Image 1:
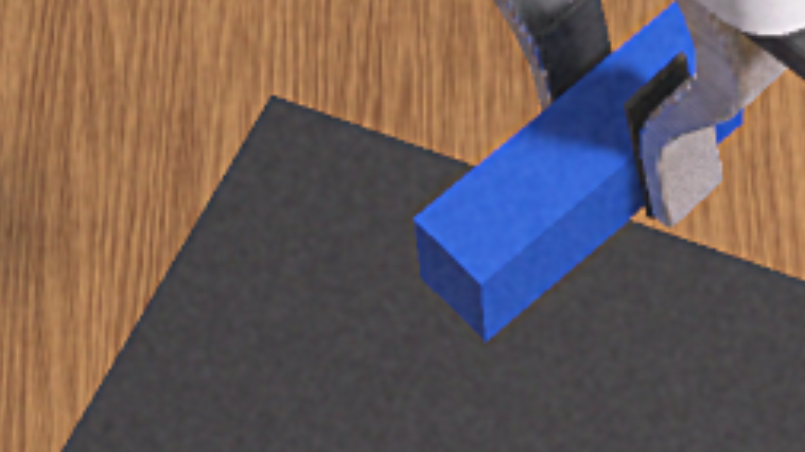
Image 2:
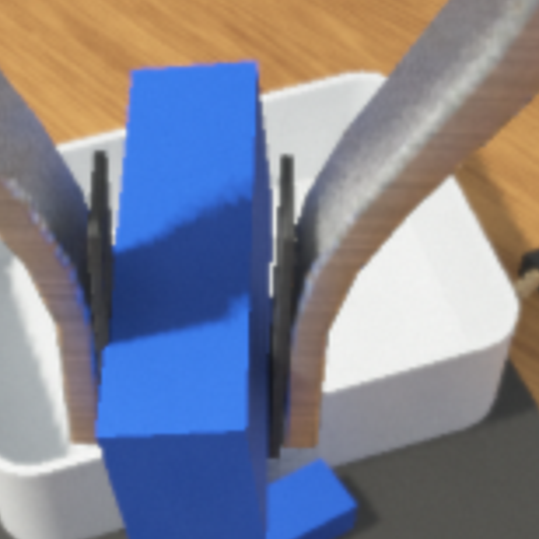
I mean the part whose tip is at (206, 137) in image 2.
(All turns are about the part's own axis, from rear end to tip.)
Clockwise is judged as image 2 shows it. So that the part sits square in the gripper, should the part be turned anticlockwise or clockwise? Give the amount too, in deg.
Clockwise, 8°
